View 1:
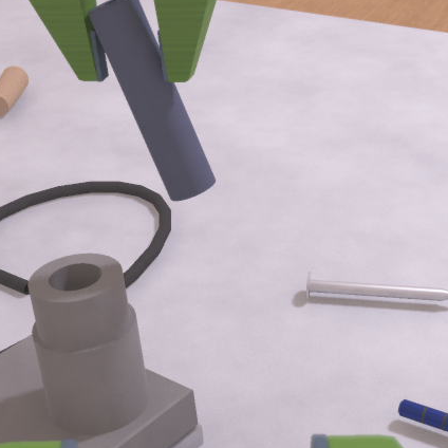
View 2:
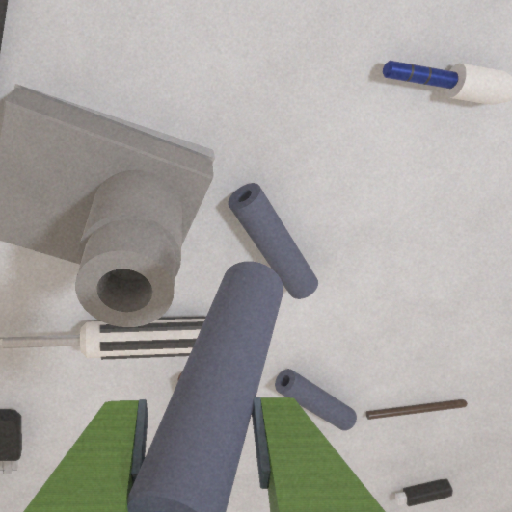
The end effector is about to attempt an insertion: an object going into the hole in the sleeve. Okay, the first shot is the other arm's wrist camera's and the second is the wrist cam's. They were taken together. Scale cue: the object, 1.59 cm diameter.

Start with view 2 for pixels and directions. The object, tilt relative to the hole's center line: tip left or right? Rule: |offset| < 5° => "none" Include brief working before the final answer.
Tip at [252, 287]
50 mm back along its center line: [197, 447]
If it were straight, that would be at [279, 459]
The difference has a component of 81.9 px left
At about 5.52 px/mm, that's 81.9 / 5.52 = 14.8 mm
Its rear end leans asin(14.8 / 50) = 17° that way, so its tip points right
Final answer: right
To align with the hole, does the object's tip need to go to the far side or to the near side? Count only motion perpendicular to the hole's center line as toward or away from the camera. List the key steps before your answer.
View 2: tip at [252, 287], hole at [124, 291]
View 1: tip at [193, 189], hole at [75, 276]
Let g be the gap along the axis, d the offset away from view 2's camera, and s the offset to the right in view 2
s ≈ 36.3 mm
In view 2 it looks -6.1 mm out along the axis: 0.63 g + 0.76 d - 0.13 s = -6.1
In view 1 it looks 20.1 mm out along the axis: 0.87 g - 0.4 d - 0.27 s = 20.1
Solving: g = 24.3 mm, d = -21.9 mm
Final answer: far side
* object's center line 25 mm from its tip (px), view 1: [162, 119]
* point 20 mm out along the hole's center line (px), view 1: [64, 223]
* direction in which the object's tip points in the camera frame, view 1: [0.38, 0.88, 0.29]
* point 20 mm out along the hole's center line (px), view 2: [117, 334]
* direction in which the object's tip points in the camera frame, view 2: [0.28, -0.56, 0.78]
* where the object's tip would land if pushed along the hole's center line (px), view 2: [244, 236]
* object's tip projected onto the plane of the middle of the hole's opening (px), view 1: [201, 254]
